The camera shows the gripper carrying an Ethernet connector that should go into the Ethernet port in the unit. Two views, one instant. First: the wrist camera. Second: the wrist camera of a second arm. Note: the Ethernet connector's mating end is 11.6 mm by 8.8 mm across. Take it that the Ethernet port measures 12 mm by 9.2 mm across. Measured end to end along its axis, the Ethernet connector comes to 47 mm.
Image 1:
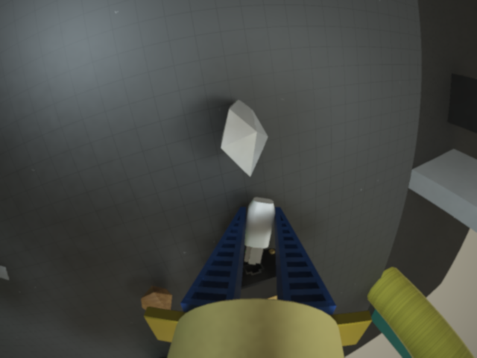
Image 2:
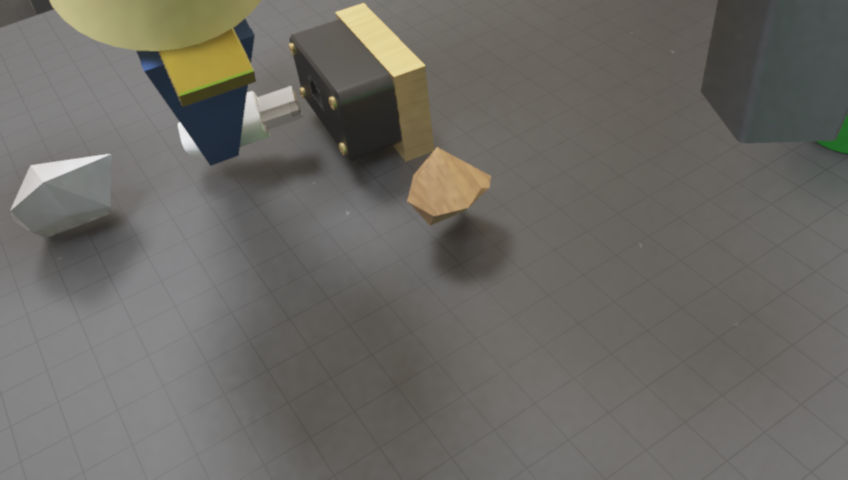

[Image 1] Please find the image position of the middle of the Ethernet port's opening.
(253, 267)
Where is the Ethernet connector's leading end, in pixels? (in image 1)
(252, 260)
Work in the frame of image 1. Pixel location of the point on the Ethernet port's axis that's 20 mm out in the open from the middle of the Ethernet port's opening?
(253, 248)
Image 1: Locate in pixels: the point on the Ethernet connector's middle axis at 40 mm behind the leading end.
(261, 210)
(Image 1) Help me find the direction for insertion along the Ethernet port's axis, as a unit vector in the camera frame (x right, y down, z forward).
[0.04, 0.89, 0.45]
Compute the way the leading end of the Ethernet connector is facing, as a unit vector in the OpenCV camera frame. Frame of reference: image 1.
[-0.14, 0.96, 0.25]
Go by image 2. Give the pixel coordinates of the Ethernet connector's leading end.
(297, 101)
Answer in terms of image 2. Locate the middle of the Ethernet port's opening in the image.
(315, 93)
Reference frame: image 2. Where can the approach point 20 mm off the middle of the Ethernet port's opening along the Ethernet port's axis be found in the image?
(269, 110)
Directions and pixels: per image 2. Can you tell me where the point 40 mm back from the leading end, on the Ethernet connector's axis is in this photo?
(202, 133)
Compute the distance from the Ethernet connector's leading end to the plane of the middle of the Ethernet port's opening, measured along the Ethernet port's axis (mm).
8 mm
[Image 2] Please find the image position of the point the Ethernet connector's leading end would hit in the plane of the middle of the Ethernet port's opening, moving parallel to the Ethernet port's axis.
(316, 95)
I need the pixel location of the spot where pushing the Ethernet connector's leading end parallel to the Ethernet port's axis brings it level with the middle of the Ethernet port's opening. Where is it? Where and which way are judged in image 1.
(252, 267)
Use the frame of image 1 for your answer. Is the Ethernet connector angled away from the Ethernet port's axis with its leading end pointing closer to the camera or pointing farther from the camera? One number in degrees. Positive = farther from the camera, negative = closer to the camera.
-12
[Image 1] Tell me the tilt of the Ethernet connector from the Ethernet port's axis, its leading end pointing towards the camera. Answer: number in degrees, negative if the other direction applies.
12
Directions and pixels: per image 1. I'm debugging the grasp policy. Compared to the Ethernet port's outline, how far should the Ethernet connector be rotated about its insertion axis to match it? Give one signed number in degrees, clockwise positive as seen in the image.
-23°
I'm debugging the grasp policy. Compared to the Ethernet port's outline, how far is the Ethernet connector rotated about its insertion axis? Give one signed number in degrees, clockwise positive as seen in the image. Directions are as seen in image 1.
23°
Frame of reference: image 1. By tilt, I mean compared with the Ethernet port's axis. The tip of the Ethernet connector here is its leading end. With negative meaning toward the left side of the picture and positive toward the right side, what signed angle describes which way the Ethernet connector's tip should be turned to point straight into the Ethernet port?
+9°
